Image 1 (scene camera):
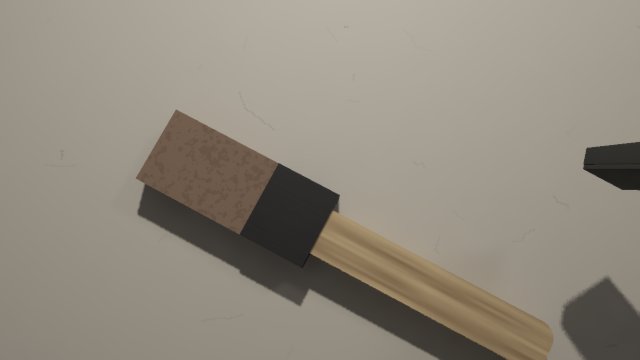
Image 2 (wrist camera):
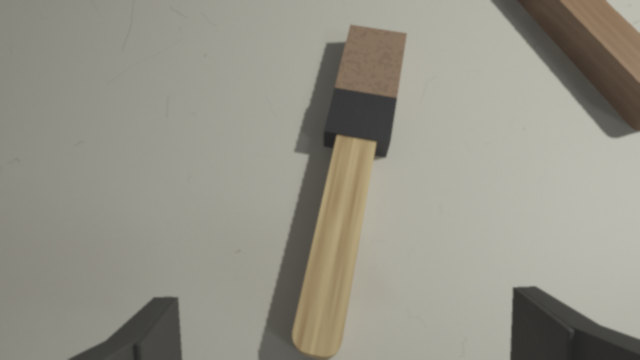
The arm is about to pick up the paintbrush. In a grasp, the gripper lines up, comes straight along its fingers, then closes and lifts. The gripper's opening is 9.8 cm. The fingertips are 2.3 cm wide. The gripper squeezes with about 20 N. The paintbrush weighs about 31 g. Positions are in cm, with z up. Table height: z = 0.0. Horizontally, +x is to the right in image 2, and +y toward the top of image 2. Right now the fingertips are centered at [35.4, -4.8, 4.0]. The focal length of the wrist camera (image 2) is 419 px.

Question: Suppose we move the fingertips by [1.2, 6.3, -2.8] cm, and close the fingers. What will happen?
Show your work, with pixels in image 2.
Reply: Open fingertips: [252, 187] and [481, 182]
Their height above the table: 1.1 cm
Way in: clear.
The fingers overlap it by 0.9 cm from their tips.
Width at the pads: 1.9 cm
Once gripped, the pads press on it head-on.
Weight: about 31 g
Center of mass: [354, 148]
The pads can hold that.
Answer: It's held firmly, and lifts cleanly.

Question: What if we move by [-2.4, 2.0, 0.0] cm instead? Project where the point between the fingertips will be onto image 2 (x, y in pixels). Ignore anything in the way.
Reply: [270, 262]

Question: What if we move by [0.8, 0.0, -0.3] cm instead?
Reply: [374, 330]

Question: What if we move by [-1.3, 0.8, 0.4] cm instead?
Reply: [302, 299]
